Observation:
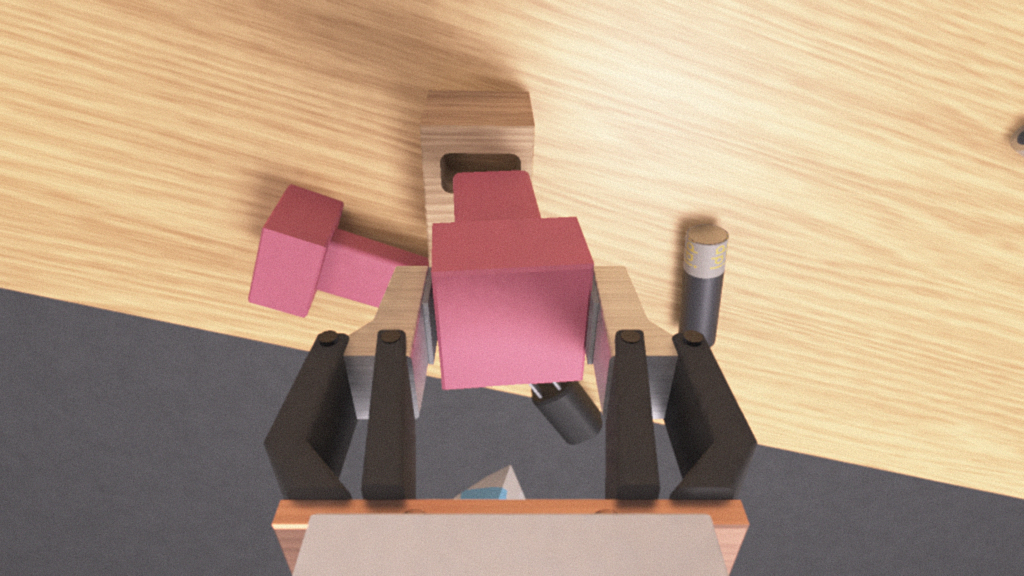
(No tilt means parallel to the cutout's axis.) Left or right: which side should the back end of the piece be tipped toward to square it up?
Left
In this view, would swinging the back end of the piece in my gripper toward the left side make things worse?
No
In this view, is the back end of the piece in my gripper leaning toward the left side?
No
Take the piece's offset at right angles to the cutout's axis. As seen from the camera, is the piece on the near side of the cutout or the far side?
far
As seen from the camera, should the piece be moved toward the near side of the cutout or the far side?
near
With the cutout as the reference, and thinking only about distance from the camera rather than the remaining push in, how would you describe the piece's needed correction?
Closer to the camera
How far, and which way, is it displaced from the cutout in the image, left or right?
4.6 mm right
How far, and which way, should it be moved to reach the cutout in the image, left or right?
4.6 mm left
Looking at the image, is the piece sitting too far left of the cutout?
No
